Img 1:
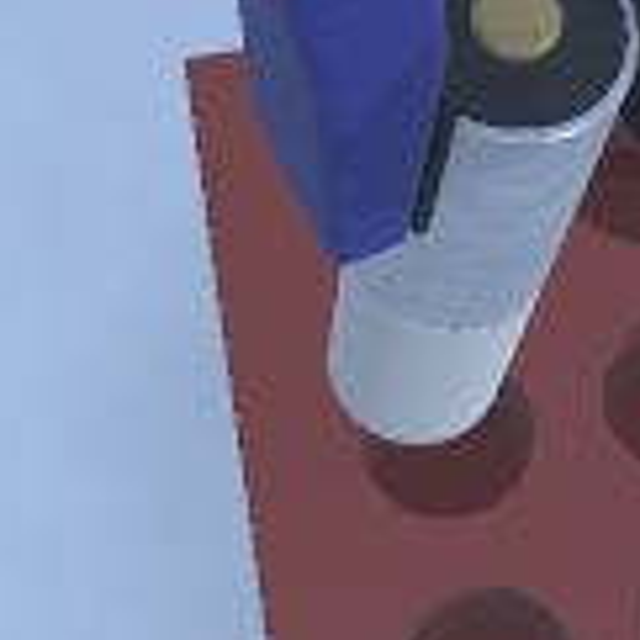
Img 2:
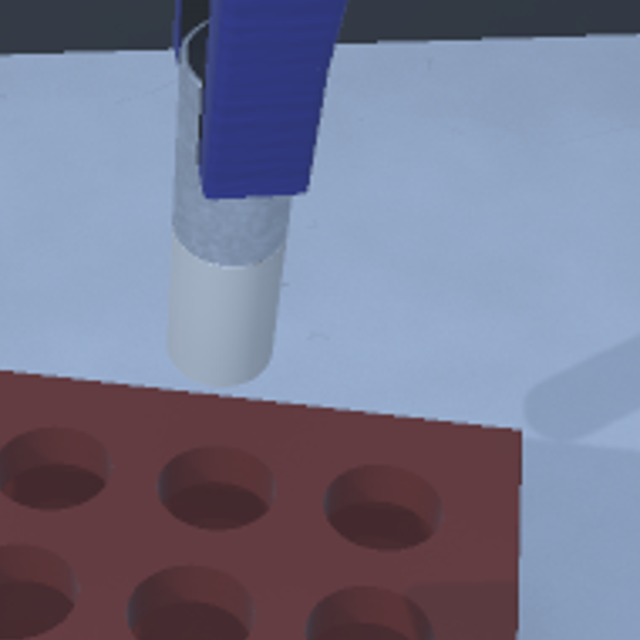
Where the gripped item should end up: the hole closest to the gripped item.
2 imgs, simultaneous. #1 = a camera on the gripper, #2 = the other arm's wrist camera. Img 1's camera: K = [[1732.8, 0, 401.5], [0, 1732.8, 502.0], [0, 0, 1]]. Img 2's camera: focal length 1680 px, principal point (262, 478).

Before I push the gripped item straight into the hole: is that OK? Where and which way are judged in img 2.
Not yet. Tilt the gripped item's top 2 degrees to the left and 9 degrees away from the viewer, pivoting on its bottom. Shift the gripped item 2.3 mm toward the viewer. Then guide it straight in.
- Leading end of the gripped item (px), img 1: (414, 364)
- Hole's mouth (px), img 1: (445, 431)
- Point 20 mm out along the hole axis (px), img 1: (441, 369)
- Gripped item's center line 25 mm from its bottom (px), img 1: (454, 228)
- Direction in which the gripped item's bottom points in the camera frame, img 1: [-0.10, 0.30, 0.95]
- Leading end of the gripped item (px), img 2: (219, 347)
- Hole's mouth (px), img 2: (216, 486)
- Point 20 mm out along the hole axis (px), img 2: (220, 382)
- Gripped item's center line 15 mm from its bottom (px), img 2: (226, 271)
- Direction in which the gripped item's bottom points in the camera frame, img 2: [-0.08, 0.58, 0.81]
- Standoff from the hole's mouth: 24.3 mm
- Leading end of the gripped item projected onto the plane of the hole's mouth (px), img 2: (216, 475)
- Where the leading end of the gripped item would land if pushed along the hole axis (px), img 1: (423, 439)
